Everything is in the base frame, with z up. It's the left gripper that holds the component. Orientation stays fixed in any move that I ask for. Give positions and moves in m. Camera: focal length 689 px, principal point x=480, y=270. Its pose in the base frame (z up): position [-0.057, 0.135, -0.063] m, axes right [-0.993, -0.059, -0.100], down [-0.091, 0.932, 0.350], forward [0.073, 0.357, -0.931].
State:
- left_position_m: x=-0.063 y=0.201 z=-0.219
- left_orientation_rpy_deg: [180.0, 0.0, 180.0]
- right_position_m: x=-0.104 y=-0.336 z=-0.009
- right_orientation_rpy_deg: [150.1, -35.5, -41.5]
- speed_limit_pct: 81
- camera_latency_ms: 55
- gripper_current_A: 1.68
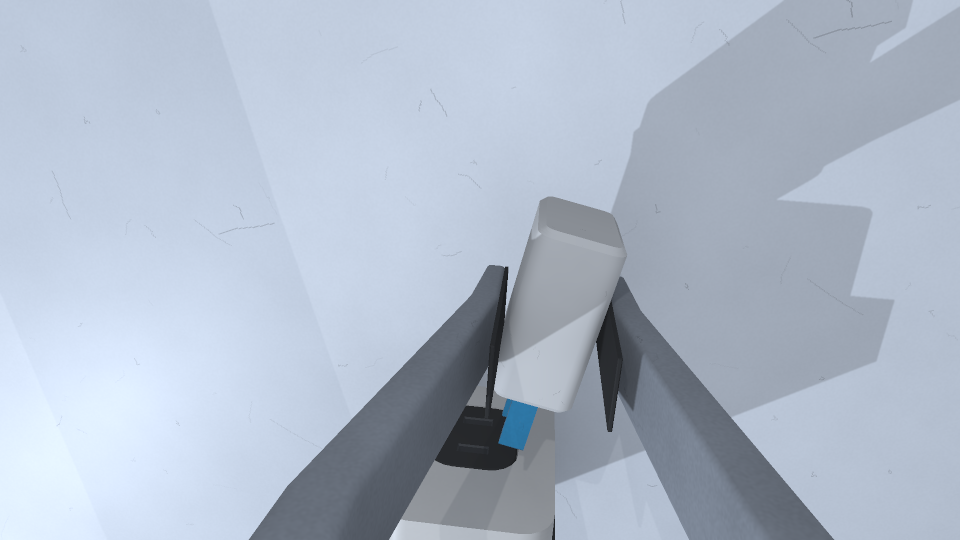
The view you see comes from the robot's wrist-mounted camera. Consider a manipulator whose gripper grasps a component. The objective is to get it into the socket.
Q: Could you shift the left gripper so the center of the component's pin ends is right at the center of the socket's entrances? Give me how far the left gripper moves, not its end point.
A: x=0.010 y=0.005 z=-0.005
